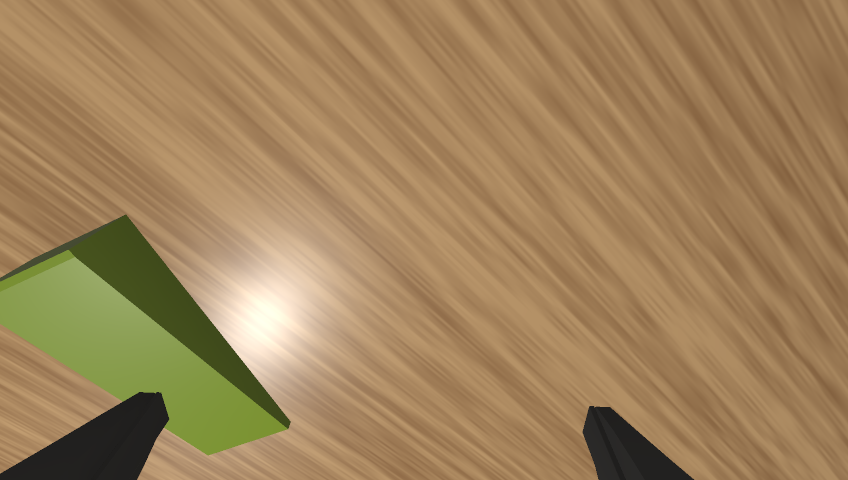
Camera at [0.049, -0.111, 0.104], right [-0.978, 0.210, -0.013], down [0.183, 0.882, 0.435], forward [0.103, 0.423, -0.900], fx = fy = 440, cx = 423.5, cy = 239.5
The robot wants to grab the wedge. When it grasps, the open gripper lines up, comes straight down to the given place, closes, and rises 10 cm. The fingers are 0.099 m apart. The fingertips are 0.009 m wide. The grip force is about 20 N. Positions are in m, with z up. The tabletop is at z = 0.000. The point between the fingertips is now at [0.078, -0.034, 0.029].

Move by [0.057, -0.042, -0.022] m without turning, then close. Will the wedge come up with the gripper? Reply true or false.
true

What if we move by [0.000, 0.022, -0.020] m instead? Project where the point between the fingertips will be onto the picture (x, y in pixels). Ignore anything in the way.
[402, 412]
